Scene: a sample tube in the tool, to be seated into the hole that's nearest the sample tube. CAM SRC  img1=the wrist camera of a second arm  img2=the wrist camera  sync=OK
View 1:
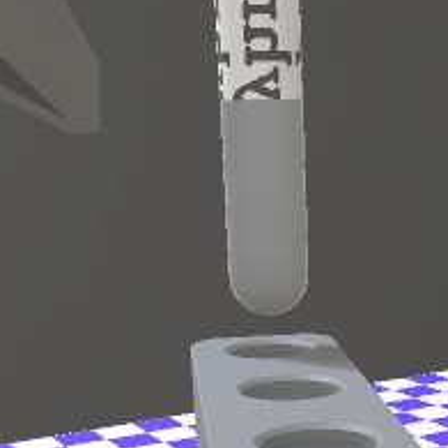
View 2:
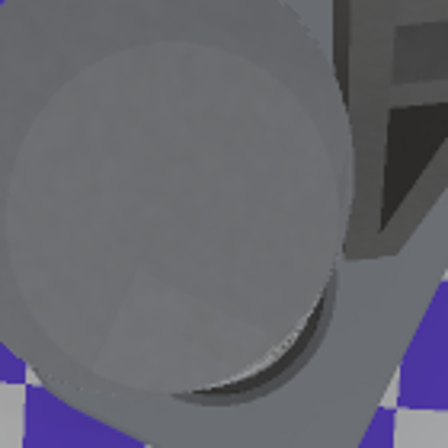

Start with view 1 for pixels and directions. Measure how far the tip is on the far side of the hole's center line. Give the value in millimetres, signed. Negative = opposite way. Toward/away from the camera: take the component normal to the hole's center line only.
0
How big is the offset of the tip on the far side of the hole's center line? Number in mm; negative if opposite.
0
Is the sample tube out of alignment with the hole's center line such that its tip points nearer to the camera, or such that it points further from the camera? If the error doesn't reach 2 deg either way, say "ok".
ok
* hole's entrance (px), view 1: (271, 348)
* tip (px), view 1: (270, 313)
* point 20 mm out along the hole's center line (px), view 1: (268, 268)
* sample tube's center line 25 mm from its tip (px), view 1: (266, 211)
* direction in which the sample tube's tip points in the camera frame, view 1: [0.02, 0.96, 0.29]
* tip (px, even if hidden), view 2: (215, 280)
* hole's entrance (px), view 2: (218, 285)
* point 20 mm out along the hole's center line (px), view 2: (210, 275)
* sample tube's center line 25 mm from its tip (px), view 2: (205, 267)
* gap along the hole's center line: 9 mm
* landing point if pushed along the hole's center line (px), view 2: (218, 284)
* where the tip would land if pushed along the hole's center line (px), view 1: (271, 348)
